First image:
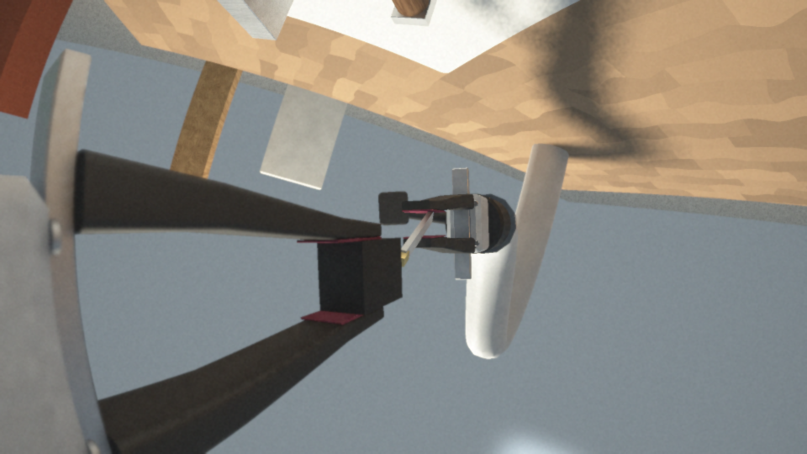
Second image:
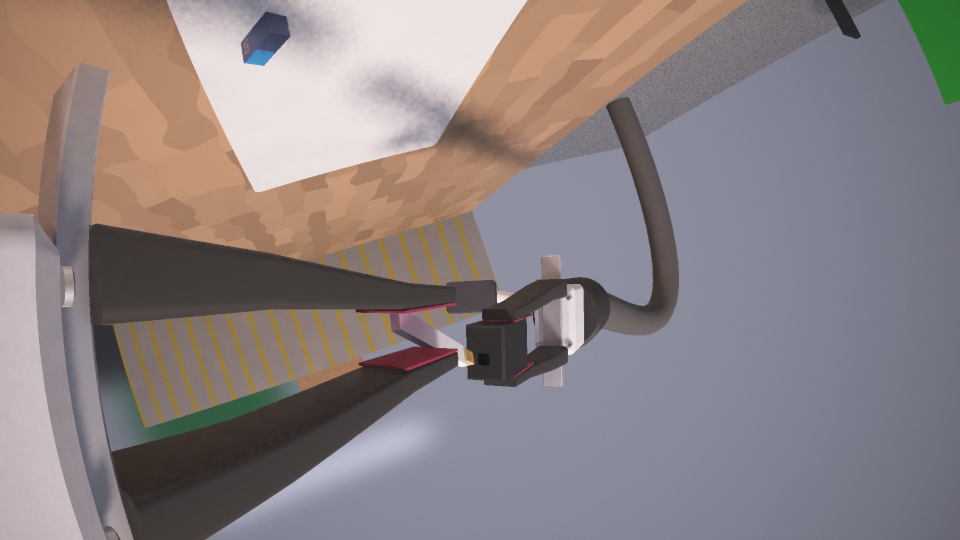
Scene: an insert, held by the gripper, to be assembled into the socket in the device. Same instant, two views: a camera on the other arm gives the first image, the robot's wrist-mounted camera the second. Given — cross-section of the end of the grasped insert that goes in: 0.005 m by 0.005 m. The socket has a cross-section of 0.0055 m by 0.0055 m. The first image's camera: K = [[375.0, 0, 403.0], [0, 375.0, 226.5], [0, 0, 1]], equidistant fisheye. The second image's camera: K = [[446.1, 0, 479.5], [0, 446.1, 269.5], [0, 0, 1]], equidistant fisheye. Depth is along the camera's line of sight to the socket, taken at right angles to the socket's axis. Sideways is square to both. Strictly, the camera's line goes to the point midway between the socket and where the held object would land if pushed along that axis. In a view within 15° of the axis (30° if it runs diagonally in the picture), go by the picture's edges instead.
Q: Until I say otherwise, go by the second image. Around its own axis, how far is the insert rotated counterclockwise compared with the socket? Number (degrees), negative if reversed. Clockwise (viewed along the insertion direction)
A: 17

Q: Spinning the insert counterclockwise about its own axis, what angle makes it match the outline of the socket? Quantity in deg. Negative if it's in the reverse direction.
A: -17

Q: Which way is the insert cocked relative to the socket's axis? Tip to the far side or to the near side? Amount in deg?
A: 12 degrees to the far side

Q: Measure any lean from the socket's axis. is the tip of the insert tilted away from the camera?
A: yes

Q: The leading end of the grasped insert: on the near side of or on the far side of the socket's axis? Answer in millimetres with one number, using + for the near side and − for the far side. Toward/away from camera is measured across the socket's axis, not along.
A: 1.7

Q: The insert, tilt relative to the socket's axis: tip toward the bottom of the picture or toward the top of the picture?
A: down
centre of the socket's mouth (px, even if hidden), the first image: (384, 272)
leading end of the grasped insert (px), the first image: (399, 261)
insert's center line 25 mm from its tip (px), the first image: (414, 239)
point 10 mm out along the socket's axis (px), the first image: (393, 270)
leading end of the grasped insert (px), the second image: (468, 359)
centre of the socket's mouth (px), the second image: (483, 359)
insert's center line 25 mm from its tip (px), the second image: (442, 345)
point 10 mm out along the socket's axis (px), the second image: (475, 363)
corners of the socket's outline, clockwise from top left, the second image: (477, 353), (489, 353), (489, 365), (478, 365)
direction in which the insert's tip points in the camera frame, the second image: [0.34, 0.38, 0.86]
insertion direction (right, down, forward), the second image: [0.38, 0.00, 0.93]
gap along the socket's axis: 17.8 mm
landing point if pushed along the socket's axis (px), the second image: (484, 352)
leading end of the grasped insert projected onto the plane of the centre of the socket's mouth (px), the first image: (383, 265)

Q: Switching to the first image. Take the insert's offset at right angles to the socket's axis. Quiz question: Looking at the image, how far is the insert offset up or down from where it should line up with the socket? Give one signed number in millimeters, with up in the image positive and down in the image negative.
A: +3.2 mm

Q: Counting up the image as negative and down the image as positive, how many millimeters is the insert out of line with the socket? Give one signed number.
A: -3.2 mm
